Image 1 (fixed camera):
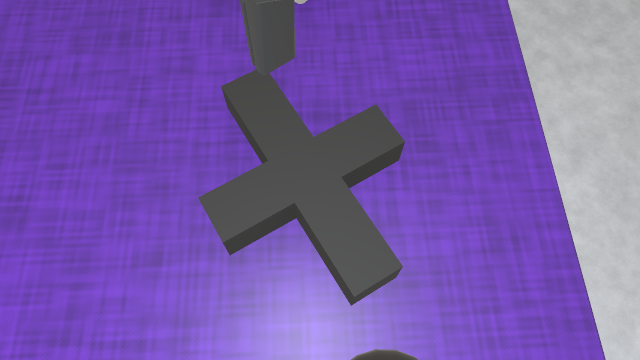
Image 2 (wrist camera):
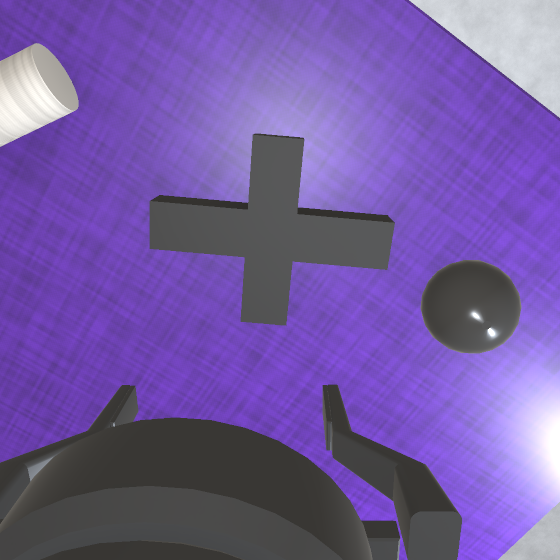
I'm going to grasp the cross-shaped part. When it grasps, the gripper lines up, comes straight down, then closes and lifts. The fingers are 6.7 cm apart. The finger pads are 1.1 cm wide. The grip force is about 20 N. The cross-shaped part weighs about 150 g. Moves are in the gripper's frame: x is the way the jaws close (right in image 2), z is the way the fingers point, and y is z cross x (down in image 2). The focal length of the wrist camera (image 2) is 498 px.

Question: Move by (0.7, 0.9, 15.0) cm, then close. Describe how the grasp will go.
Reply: It's held firmly, and lifts cleanly.

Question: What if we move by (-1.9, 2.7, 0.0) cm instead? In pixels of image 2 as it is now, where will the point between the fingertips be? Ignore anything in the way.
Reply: (182, 459)

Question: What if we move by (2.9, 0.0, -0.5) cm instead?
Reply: (310, 404)

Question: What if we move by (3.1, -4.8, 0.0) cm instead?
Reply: (315, 269)

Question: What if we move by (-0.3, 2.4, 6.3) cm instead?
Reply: (240, 372)
